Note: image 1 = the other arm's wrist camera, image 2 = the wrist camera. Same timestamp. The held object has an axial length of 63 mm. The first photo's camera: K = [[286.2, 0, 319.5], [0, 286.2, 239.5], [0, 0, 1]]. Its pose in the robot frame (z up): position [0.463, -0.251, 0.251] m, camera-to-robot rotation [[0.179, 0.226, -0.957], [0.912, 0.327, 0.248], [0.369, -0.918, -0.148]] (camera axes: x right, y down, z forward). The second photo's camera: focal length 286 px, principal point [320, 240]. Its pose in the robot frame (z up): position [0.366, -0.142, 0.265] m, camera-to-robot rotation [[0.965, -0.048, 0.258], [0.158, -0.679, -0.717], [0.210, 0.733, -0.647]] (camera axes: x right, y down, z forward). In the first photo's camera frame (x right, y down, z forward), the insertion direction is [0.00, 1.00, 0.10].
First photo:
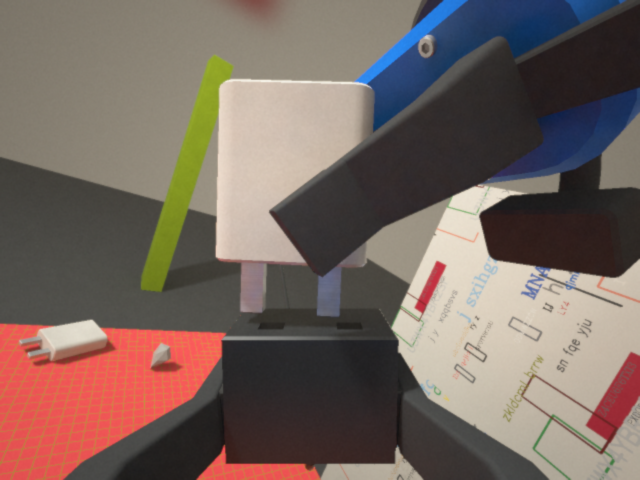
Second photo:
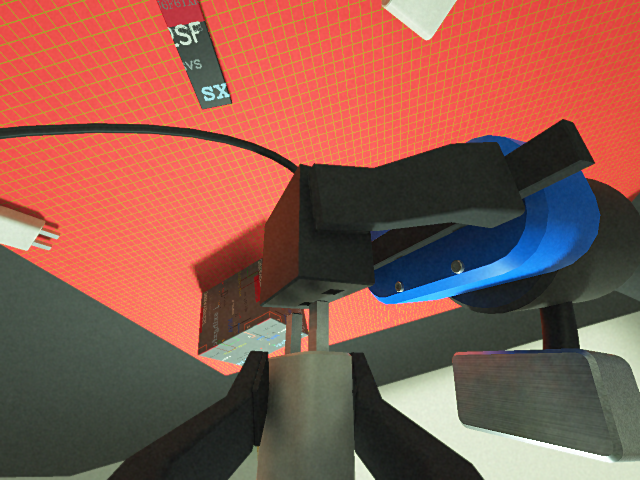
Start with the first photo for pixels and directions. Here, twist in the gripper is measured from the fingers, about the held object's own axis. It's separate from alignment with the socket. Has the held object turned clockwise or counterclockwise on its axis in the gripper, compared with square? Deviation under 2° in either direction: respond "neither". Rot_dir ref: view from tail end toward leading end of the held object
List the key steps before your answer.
Across its leading end, its midline runs from [242, 311] to [338, 316]
Square in the fingers, that would run from [240, 317] to [334, 310]
So it's rolled about 24° clockwise
Final answer: clockwise

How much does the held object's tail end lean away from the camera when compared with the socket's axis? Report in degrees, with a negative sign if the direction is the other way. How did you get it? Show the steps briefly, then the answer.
Leading end at [290, 313]
50 mm back along its center line: [296, 139]
If it were straight, that would be at [288, 137]
The difference has a component of 2.0 px away from the camera
At about 0.92 px/mm, that's 2.0 / 0.92 = 2.2 mm
Its tail end leans asin(2.2 / 50) = 3° that way, so its leading end points toward the camera
Final answer: +3

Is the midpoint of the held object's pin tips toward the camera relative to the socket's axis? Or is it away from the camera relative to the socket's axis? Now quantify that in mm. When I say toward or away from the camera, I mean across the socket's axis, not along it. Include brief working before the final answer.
The first photo: leading end at [290, 313], socket at [310, 325]
The second photo: leading end at [305, 308], socket at [318, 298]
Let g be the gap along the axis, d the offset away from the first photo's camera, and s the offset to the right in the first photo
s ≈ -5.8 mm
In the first photo it looks 3.5 mm out along the axis: 0.92 g + 0.38 d + 0.01 s = 3.5
In the second photo it looks -4.7 mm across the axis (right is positive): -0.95 d + 0.33 s = -4.7
Solving: g = 2.7 mm, d = 2.9 mm
Final answer: away, 2.9 mm

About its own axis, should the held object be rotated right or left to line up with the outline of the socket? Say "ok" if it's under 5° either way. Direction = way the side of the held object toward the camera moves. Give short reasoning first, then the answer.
Across its leading end, its midline runs from [242, 311] to [338, 316]
Matched to the socket, that would run from [241, 311] to [338, 315]
So it's rolled about 2° left
Final answer: ok

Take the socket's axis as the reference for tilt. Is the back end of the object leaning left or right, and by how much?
Right, 3°

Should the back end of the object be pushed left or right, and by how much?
Left, 3°
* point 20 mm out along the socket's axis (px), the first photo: [310, 256]
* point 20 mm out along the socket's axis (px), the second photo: [319, 362]
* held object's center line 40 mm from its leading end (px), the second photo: [300, 446]
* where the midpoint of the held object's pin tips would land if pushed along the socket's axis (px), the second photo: [305, 301]
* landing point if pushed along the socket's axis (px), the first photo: [290, 322]

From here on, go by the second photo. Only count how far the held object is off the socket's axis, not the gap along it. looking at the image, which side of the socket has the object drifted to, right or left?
left

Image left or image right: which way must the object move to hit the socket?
Image right
